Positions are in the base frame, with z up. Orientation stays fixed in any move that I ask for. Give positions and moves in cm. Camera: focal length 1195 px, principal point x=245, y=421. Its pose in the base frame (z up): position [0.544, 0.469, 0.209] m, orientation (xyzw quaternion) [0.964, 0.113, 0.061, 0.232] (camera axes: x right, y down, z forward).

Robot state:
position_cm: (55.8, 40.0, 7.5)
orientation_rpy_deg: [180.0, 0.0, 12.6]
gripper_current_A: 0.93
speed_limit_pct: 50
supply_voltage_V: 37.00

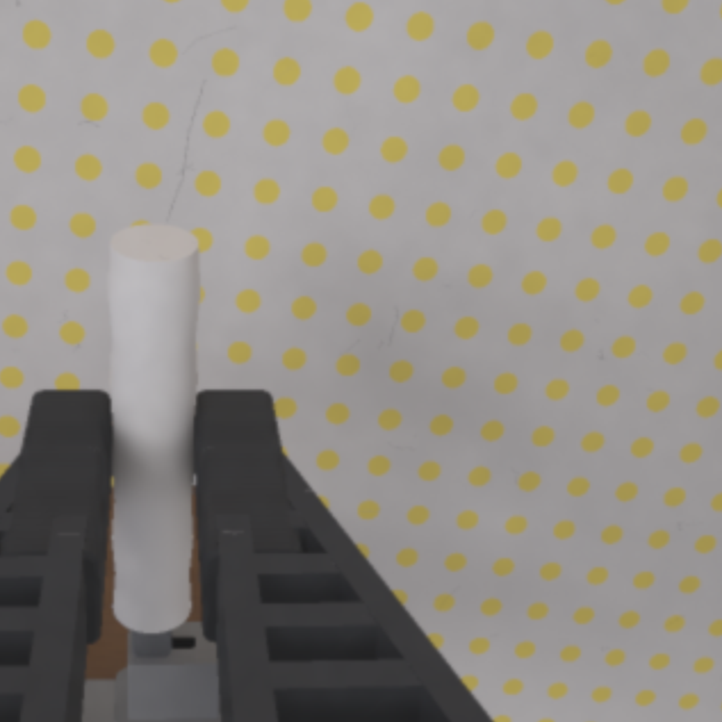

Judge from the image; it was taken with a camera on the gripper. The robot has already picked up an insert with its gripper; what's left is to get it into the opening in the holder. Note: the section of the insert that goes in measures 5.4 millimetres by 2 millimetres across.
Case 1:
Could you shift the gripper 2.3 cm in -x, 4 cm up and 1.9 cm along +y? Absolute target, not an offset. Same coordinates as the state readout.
(53.5, 41.9, 11.5)
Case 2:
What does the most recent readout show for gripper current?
0.93 A
